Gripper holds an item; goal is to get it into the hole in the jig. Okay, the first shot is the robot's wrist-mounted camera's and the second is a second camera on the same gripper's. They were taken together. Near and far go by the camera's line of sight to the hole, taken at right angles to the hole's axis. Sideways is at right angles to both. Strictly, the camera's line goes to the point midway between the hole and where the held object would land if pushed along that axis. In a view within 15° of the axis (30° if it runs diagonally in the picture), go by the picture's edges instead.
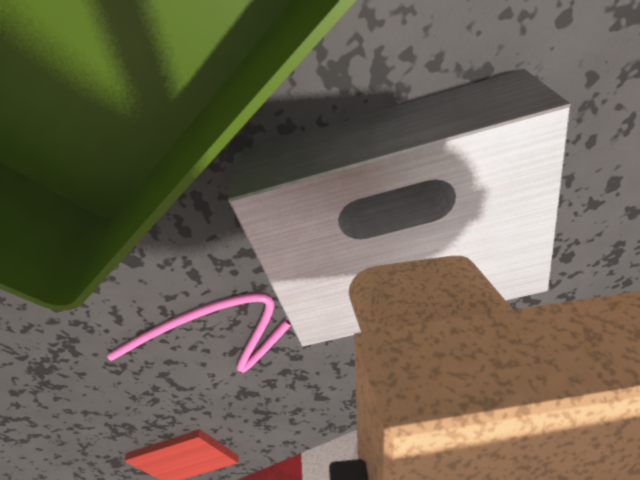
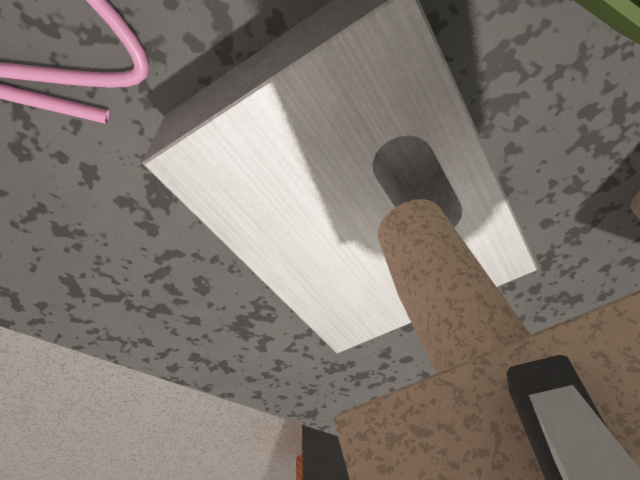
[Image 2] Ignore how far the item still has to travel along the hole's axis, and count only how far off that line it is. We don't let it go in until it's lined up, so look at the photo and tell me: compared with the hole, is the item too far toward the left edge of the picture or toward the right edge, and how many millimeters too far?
Toward the left edge, 6.1 mm

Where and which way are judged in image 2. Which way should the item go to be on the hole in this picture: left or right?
right

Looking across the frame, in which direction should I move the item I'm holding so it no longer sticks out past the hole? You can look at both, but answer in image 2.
To the right.

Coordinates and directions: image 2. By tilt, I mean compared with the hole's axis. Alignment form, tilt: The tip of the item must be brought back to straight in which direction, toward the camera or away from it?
The tip must be brought back 4.9° away from the camera.

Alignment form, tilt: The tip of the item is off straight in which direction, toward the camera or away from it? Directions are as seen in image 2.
The tip is off straight by 4.9° toward the camera.

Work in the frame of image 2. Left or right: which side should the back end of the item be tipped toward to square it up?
Left

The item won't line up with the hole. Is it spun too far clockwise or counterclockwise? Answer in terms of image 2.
It's spun 12.6° too far clockwise.

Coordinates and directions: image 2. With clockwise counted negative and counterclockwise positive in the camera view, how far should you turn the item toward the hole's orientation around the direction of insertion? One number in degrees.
+12.6°

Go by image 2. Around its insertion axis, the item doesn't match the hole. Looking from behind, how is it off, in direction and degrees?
Clockwise by 12.6°
